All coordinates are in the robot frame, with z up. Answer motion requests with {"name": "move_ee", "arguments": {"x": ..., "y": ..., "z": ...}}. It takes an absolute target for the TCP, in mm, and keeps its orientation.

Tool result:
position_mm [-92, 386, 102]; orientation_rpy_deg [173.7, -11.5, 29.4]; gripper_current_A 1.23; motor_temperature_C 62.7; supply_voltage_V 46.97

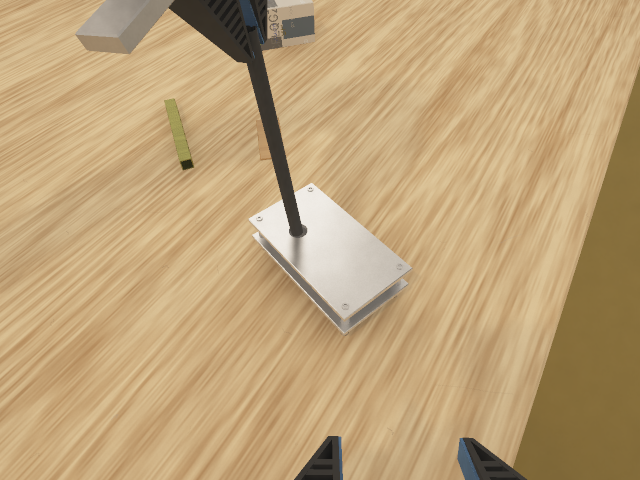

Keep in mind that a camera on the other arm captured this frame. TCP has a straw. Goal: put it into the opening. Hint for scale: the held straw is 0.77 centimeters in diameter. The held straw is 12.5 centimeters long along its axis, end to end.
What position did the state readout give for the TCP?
[-92, 386, 102]
